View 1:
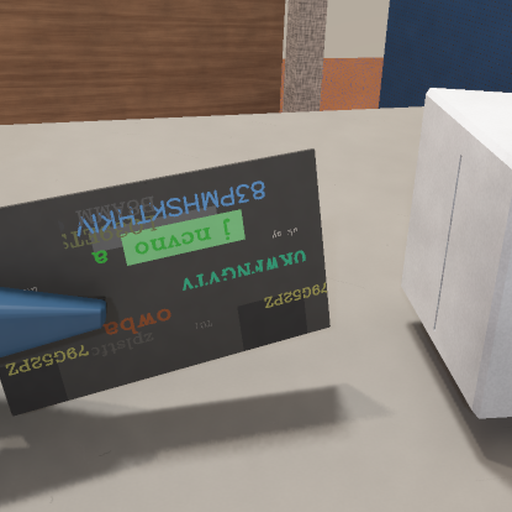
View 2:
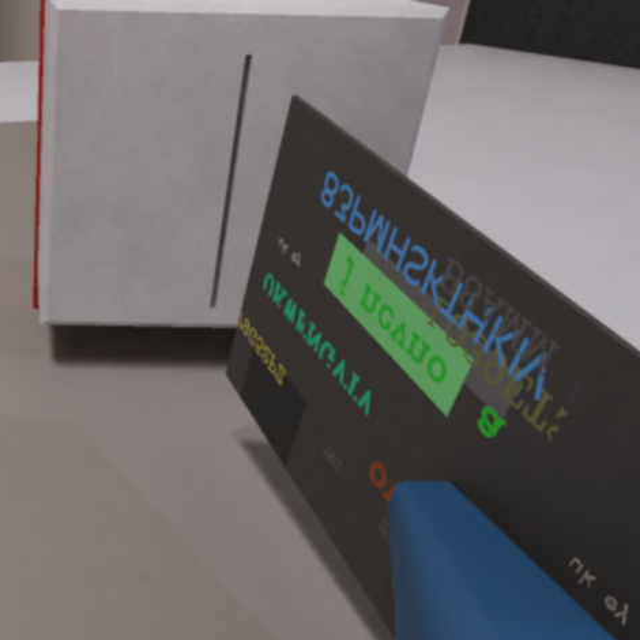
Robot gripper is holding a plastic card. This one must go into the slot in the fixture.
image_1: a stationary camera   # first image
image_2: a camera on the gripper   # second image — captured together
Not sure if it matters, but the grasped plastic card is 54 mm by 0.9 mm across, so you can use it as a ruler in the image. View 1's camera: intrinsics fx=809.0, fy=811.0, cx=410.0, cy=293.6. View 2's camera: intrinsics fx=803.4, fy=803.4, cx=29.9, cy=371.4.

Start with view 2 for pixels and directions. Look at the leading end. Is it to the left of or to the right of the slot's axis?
Left
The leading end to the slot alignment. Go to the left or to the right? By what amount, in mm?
3 mm right
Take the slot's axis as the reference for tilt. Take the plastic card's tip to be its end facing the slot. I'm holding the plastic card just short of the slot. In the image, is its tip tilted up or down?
Up
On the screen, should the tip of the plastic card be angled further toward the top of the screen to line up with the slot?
No
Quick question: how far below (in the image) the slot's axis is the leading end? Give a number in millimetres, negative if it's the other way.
0
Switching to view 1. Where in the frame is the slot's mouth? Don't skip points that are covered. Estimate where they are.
[446, 247]
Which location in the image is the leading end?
[322, 242]
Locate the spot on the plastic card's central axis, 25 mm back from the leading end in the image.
[234, 263]
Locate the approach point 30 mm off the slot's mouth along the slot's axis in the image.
[343, 246]
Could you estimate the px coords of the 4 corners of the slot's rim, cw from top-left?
[459, 158], [461, 159], [435, 328], [433, 326]
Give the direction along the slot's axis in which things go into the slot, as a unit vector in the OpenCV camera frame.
[0.96, -0.01, 0.29]
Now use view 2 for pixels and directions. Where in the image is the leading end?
[256, 250]
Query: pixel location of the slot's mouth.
[229, 191]
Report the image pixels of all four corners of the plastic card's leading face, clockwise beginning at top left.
[289, 103], [294, 103], [230, 367], [226, 368]
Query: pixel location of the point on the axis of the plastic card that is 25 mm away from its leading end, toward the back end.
[327, 333]
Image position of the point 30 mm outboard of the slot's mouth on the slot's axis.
[266, 240]
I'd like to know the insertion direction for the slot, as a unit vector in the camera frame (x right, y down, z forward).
[0.00, -0.48, 0.88]
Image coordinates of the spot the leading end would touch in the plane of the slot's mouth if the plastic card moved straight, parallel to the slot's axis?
[214, 192]
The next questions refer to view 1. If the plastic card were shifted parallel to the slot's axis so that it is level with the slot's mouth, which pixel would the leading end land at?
[443, 243]
